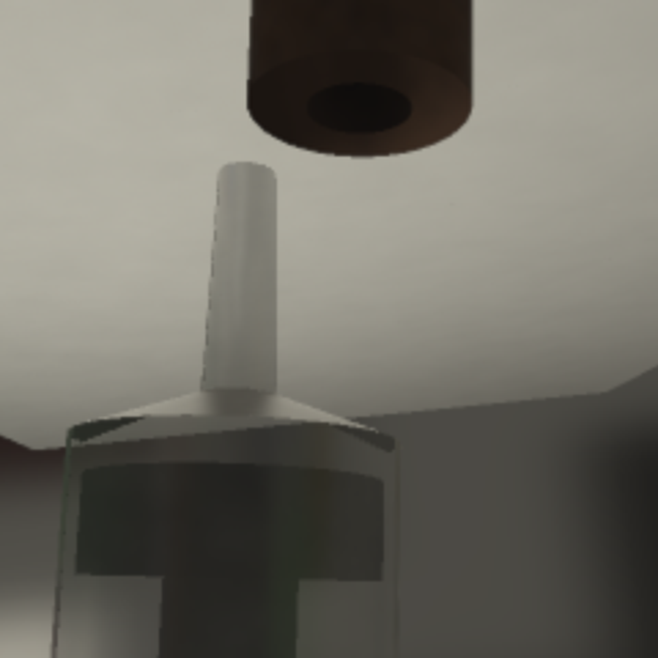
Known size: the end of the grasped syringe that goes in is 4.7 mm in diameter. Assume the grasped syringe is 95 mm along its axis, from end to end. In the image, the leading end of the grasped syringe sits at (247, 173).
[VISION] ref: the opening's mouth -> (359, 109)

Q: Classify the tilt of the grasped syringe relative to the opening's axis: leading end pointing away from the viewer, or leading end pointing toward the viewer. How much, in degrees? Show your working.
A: Leading end at (247, 173)
20 mm back along its center line: (235, 475)
If it were straight, that would be at (234, 475)
The difference has a component of 0.0 px toward the viewer
At about 1.83 px/mm, that's 0.0 / 1.83 = 0.0 mm
Its tail end leans asin(0.0 / 20) = 0° that way
Final answer: 0 degrees
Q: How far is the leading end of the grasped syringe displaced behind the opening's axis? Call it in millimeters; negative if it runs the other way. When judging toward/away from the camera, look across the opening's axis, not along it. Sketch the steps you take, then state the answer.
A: Leading end at (247, 173), opening at (359, 109)
Gap along the axis ≈ 0.2 mm
Pushed straight in, it lands at (247, 171)
Its miss has a component of 66.8 px away from the viewer
Scale that way ≈ 7.1 px/mm
Offset = 66.8 / 7.1 = 9.4 mm
Final answer: 9.4
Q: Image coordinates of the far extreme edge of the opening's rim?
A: (355, 133)
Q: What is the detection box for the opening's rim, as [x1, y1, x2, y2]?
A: [306, 82, 412, 133]
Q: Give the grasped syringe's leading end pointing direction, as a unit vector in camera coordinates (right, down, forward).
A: [0.02, -0.98, 0.18]
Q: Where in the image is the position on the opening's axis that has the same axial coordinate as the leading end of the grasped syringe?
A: (359, 111)
